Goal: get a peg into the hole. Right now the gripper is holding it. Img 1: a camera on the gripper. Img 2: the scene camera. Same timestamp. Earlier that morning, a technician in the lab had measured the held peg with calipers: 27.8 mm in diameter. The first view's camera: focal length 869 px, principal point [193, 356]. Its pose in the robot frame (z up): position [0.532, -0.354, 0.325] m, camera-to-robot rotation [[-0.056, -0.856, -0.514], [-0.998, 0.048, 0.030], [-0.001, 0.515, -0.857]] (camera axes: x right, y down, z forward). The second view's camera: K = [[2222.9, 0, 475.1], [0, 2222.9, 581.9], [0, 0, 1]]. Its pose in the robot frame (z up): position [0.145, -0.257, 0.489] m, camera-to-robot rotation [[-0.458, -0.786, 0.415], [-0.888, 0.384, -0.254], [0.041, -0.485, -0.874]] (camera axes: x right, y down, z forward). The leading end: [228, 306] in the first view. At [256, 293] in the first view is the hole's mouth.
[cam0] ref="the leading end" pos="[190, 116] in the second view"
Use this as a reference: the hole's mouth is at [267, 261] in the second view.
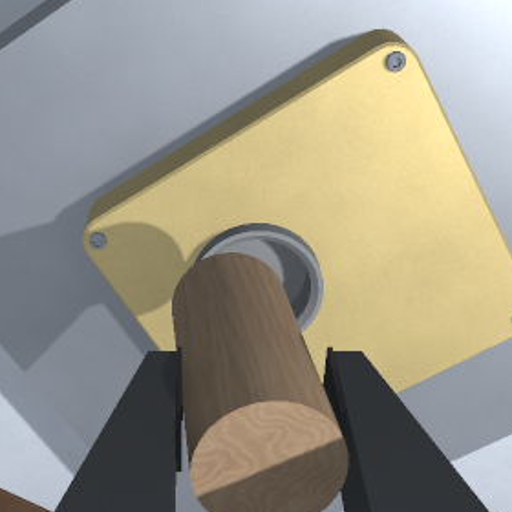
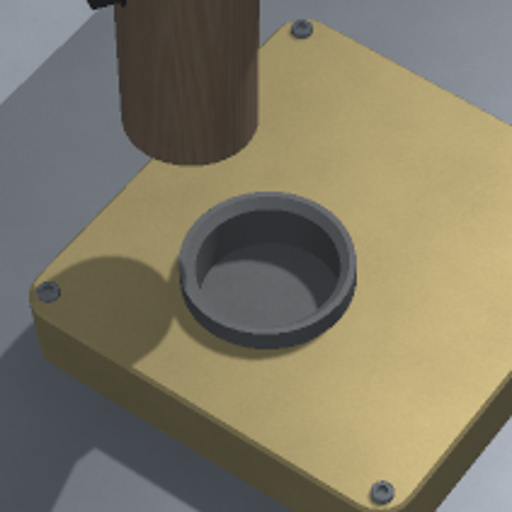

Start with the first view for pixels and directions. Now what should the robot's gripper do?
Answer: Tilt the peg's back end 4° left and 2° farther from the camera, pivoting on its leading end. Move the peg 8 mm right and 15 mm farther from the camera. Then push it straight in.
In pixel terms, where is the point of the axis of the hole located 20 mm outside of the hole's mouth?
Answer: [261, 326]
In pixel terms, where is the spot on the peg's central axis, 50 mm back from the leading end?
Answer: [256, 414]
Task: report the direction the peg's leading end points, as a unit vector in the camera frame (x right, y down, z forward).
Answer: [-0.07, -0.47, 0.88]
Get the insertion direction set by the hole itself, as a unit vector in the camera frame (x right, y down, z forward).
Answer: [0.00, -0.51, 0.86]
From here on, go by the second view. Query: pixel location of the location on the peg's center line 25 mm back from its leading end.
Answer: [187, 23]
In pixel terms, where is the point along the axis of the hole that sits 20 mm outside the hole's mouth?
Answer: [263, 202]
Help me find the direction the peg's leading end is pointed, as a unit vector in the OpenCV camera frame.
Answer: [-0.08, 0.55, 0.83]
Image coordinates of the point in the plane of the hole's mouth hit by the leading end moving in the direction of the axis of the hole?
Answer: [201, 225]
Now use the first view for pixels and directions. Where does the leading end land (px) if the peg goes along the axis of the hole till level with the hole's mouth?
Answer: [224, 246]
